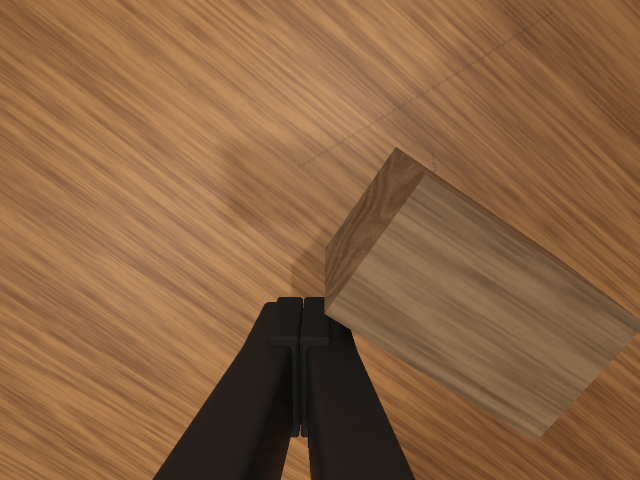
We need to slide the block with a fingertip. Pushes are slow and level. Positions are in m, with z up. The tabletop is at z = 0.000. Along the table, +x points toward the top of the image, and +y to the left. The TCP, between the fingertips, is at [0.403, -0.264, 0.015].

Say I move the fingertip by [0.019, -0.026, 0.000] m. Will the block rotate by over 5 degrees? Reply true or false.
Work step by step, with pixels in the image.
The push goes from [303, 341] to [422, 263].
In the image, it goes mostly right.
The center of mass is at [458, 279]. Projected to the push's height, it's at [454, 272].
The push's line passes above the center of mass.
Pushing right, above the center of mass, turns it clockwise.
Answer: true
